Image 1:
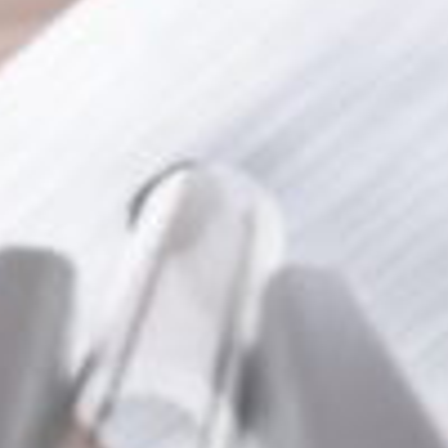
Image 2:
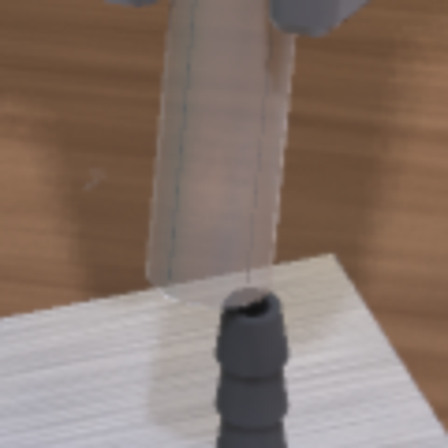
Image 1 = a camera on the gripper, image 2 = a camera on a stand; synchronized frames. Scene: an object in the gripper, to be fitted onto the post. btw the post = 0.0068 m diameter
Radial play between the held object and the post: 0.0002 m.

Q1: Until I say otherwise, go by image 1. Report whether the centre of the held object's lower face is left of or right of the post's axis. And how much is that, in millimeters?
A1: 4.4 mm right
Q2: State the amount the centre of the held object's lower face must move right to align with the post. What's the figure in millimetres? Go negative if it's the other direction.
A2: -4.4
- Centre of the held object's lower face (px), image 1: [212, 231]
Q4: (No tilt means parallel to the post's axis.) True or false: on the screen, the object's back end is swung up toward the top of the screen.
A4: False
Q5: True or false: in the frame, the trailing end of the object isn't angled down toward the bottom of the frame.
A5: False
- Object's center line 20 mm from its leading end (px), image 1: [184, 323]
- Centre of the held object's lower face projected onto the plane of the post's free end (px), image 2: [207, 292]
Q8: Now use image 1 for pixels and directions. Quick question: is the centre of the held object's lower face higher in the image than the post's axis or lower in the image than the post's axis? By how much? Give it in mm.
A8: 0.3 mm lower
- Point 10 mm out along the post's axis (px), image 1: [145, 239]
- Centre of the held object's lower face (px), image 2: [207, 281]
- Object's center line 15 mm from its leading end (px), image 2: [222, 130]
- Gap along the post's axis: 1.3 mm
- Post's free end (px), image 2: [252, 305]
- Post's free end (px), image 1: [159, 224]
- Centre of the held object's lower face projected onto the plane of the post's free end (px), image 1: [213, 229]
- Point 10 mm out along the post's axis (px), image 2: [252, 216]
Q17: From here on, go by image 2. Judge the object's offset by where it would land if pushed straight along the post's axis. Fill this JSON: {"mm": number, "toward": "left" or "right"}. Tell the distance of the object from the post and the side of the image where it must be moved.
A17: {"mm": 4.0, "toward": "right"}
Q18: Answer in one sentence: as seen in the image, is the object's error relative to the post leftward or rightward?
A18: Its error is leftward.
